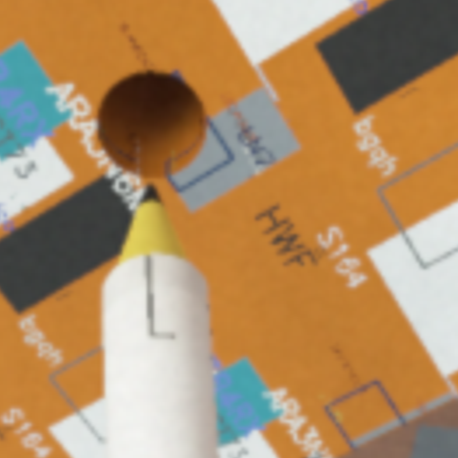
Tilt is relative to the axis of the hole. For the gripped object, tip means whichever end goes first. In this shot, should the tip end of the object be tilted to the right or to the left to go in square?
It should be tilted to the right.
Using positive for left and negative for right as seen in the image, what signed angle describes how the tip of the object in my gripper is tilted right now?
3°
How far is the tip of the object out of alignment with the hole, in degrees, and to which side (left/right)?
3 degrees, left
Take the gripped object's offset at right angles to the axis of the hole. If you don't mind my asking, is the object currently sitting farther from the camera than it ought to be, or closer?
farther
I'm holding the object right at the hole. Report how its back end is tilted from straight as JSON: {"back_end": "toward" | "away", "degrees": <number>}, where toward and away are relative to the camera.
{"back_end": "away", "degrees": 13}
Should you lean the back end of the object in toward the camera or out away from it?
toward
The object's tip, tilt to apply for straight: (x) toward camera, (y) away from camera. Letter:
y
